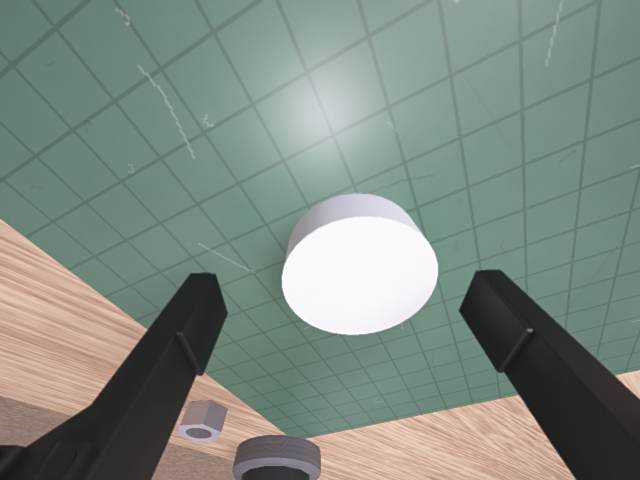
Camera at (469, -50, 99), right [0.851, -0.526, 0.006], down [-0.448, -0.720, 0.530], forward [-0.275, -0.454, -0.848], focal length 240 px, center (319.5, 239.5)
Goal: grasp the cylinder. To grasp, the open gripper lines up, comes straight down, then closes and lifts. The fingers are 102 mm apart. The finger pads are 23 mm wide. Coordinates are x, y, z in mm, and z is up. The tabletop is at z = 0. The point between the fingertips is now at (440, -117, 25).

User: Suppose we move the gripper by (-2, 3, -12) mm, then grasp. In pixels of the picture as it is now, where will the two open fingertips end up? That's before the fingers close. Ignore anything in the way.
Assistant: (223, 272) and (446, 270)

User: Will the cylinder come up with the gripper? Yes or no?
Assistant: Yes
